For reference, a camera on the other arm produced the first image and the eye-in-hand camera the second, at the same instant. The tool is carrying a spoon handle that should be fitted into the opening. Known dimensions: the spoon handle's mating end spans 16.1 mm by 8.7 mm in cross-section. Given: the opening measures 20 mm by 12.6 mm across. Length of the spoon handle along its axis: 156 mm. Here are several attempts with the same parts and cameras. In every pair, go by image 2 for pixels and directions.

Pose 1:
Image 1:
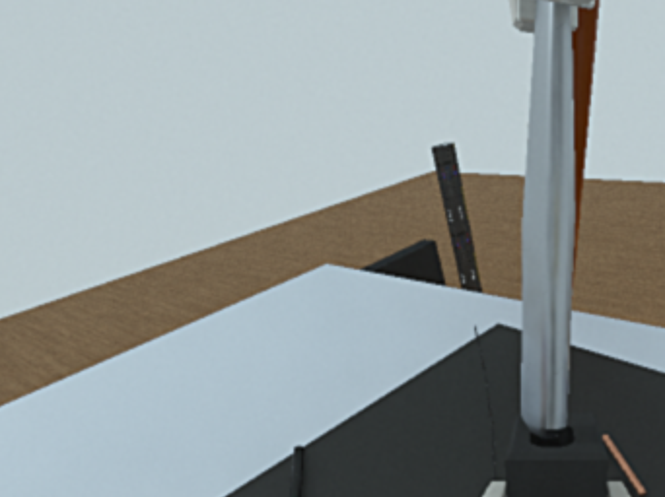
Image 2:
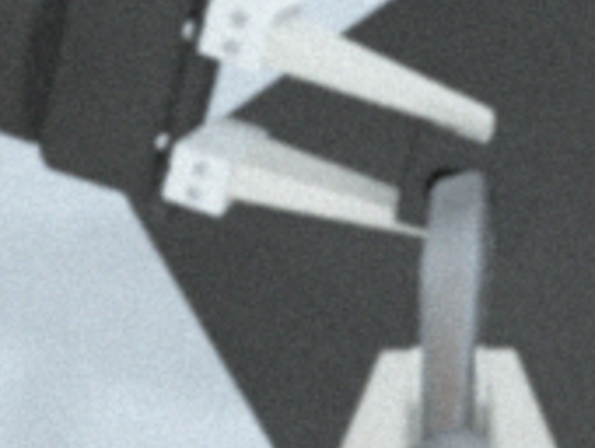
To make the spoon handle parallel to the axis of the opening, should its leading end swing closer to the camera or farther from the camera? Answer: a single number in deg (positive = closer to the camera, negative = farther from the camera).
-1
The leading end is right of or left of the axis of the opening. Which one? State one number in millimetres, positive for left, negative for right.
-0.8
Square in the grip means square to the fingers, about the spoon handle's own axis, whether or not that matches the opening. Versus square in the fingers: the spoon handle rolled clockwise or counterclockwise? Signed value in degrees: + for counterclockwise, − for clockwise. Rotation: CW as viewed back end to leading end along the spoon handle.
18
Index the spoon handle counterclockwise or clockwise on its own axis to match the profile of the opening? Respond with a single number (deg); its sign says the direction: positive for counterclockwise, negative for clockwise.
-36
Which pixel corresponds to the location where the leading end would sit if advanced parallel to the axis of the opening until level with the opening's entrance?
(461, 184)
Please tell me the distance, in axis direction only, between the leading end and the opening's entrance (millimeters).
0.7 mm

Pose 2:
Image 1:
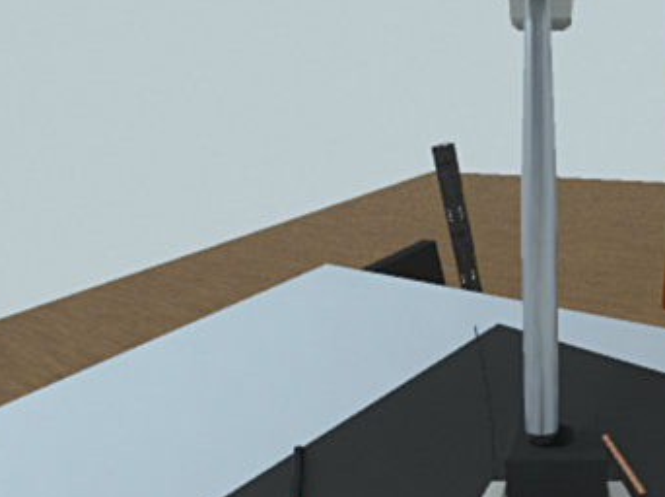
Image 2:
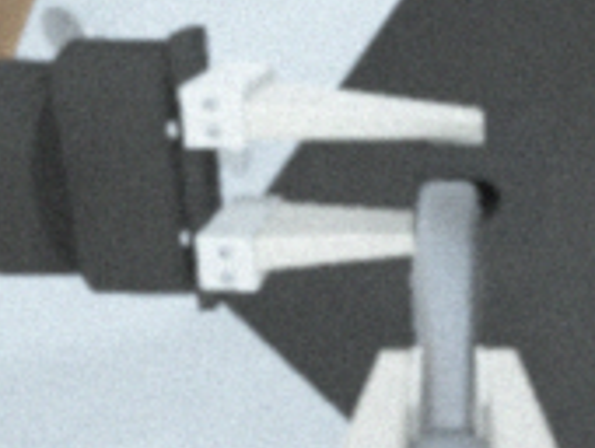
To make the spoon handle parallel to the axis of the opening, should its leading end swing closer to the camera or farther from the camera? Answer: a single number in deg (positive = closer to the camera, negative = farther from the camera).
0
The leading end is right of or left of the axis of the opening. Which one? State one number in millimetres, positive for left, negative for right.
4.7
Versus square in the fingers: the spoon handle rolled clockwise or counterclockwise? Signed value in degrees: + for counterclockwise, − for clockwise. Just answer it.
0
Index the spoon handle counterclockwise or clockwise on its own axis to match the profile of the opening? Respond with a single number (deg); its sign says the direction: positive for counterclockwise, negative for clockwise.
0
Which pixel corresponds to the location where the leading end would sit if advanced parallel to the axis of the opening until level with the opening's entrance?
(448, 191)
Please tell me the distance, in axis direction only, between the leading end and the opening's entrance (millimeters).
0.8 mm

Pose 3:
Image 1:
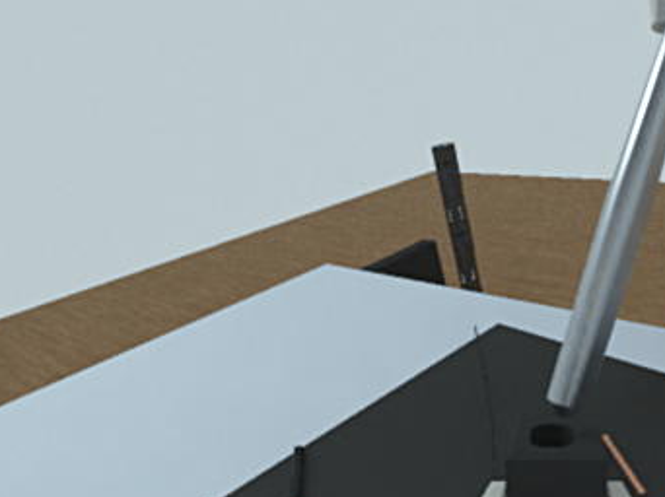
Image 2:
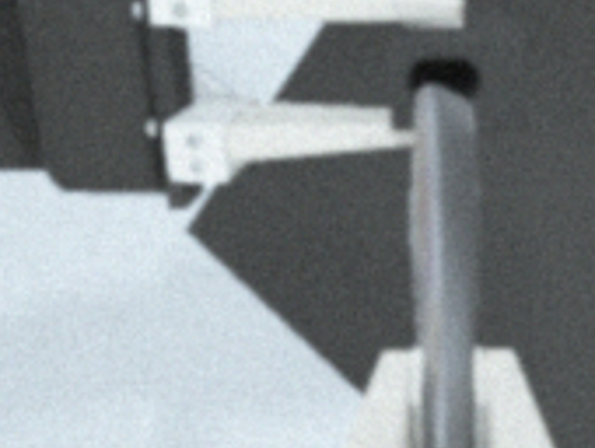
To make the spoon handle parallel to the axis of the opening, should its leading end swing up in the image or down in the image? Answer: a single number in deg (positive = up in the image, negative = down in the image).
-16
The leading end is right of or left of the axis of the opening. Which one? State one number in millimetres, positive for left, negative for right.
-0.2
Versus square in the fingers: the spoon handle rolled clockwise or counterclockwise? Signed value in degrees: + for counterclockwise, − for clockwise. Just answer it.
-31
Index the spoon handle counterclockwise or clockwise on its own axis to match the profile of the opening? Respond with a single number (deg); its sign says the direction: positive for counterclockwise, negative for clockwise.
31
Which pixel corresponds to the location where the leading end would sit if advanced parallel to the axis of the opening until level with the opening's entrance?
(444, 93)
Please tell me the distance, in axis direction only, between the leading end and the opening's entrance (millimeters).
6.5 mm

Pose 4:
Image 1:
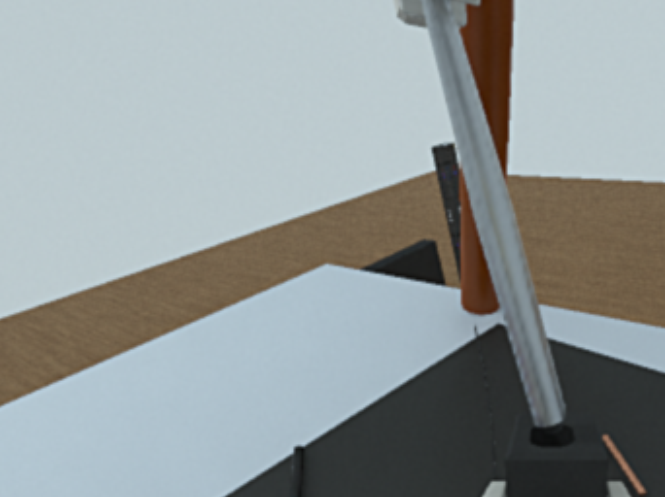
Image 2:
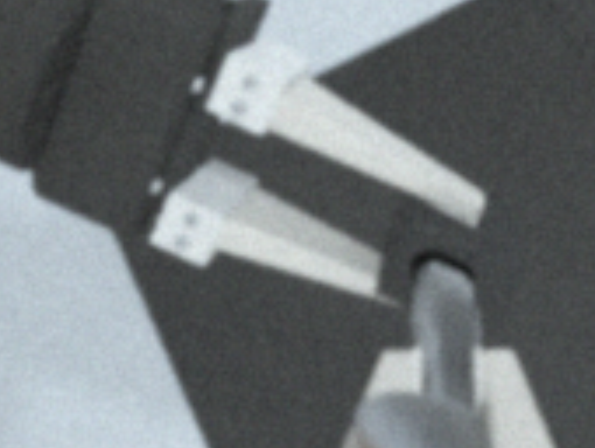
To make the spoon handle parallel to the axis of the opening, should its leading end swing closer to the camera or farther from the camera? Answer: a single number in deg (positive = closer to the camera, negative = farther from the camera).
15
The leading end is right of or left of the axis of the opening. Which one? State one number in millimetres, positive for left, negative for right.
-0.9
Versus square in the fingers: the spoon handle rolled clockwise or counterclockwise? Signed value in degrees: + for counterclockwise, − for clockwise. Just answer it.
-28
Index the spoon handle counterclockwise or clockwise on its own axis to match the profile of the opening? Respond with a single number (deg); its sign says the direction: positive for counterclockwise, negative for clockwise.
1
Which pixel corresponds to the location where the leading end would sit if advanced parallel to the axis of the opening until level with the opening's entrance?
(445, 277)
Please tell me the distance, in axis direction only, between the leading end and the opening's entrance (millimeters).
2.3 mm

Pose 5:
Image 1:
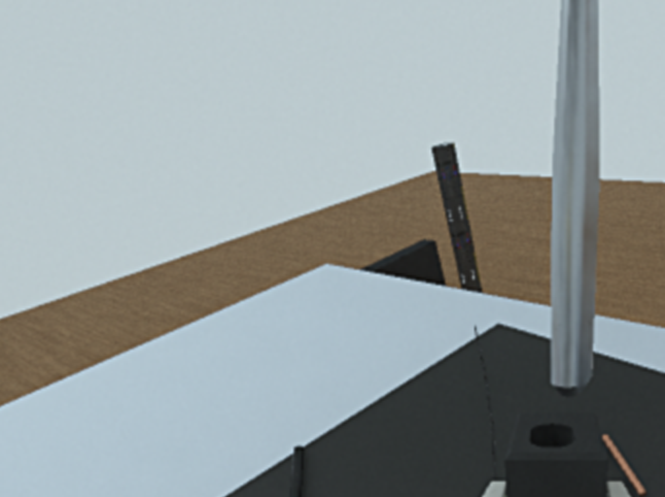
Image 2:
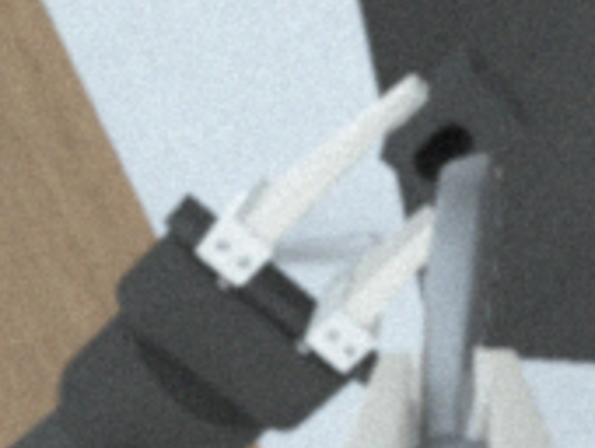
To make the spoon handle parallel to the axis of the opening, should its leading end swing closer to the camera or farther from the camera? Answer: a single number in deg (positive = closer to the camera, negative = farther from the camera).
-4
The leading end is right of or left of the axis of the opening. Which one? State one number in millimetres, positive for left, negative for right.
-7.6
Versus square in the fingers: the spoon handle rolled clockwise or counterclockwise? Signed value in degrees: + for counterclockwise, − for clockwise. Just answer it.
19
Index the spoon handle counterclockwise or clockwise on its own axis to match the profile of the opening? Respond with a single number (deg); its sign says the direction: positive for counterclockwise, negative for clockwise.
26
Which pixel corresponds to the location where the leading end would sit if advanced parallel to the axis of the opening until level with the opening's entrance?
(469, 154)
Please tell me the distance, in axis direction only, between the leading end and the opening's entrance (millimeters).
11.7 mm

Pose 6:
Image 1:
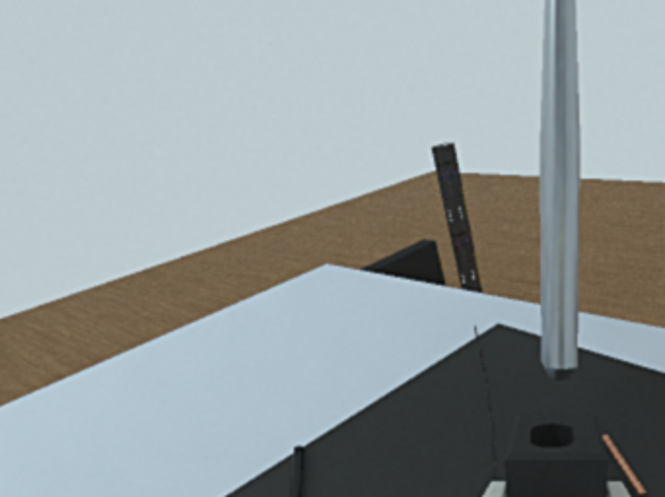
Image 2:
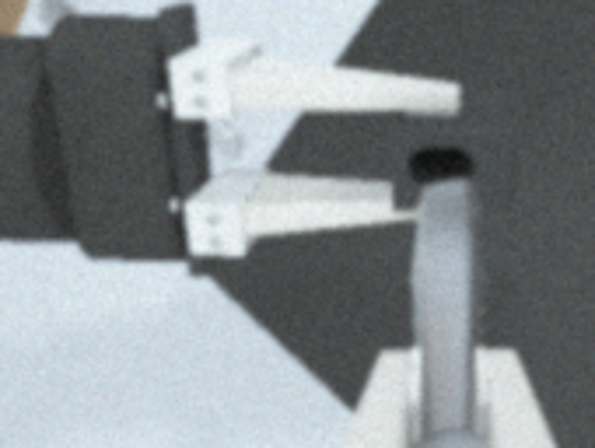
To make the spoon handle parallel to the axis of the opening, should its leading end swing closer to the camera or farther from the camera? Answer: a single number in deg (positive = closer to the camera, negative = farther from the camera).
0
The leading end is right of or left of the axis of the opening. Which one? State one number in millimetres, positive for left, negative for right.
-2.4
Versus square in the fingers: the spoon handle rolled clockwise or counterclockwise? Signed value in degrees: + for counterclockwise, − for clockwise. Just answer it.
10
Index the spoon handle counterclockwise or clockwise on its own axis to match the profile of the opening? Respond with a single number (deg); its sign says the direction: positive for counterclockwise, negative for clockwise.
-10
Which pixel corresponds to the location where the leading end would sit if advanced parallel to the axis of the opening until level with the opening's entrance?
(448, 174)
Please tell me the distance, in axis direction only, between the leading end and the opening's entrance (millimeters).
16.6 mm
